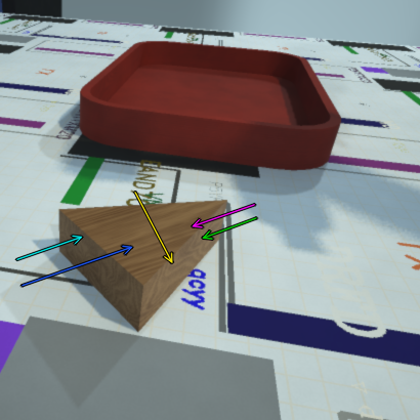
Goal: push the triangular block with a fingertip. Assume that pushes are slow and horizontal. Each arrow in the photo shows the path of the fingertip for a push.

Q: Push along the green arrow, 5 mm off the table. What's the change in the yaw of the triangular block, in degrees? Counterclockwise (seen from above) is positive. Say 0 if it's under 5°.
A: 0
